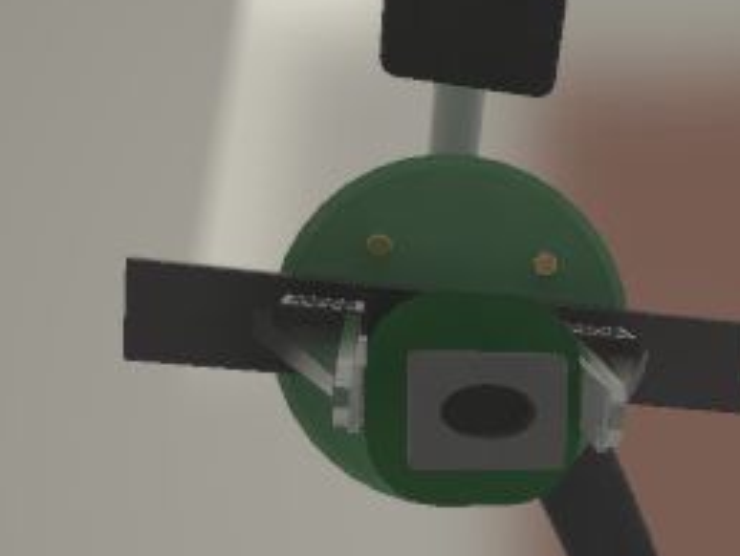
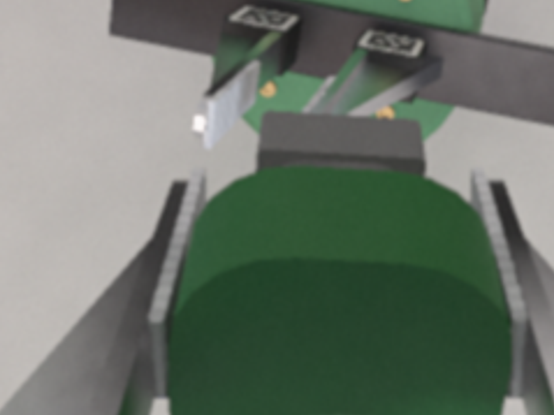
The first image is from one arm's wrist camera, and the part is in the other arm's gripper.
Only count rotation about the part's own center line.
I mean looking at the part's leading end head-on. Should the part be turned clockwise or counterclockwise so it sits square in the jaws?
Clockwise
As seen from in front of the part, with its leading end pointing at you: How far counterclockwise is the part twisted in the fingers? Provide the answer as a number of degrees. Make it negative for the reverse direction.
4
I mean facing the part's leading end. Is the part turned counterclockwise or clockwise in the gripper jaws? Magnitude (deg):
Counterclockwise, 4°
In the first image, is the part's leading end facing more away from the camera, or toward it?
Toward
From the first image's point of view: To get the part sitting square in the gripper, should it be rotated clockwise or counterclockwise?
Clockwise
